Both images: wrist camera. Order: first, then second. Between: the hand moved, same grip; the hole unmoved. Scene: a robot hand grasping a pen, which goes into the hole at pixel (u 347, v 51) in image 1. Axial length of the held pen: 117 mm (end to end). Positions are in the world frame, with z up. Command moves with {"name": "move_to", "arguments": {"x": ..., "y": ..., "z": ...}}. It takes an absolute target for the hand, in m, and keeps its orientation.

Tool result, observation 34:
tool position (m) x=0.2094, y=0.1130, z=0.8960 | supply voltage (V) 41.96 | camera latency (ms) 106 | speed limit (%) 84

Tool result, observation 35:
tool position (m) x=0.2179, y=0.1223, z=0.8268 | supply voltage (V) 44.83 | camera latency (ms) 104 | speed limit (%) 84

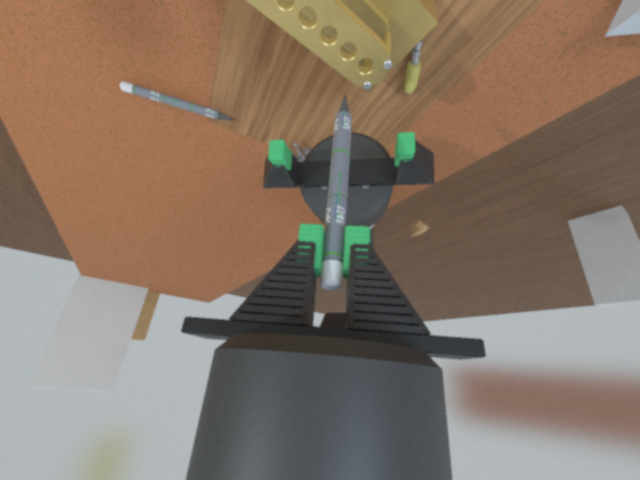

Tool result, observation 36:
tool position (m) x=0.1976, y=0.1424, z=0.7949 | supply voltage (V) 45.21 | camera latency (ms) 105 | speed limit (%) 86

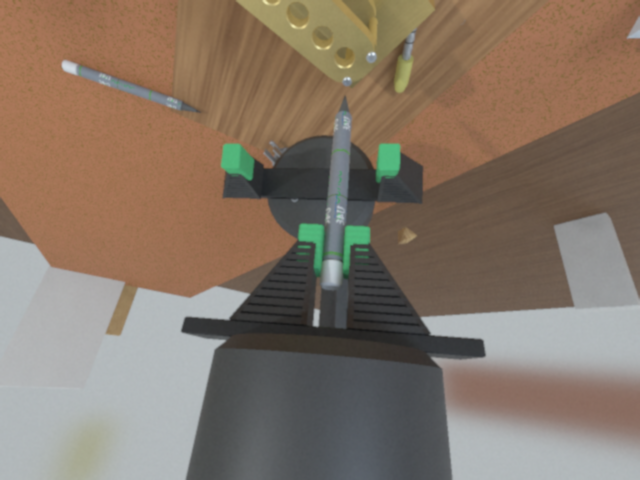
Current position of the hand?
x=0.1976, y=0.1424, z=0.7949
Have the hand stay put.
{"name": "move_to", "arguments": {"x": 0.1976, "y": 0.1424, "z": 0.7949}}
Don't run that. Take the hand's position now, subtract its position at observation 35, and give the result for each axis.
x=-0.0203, y=0.0201, z=-0.0319
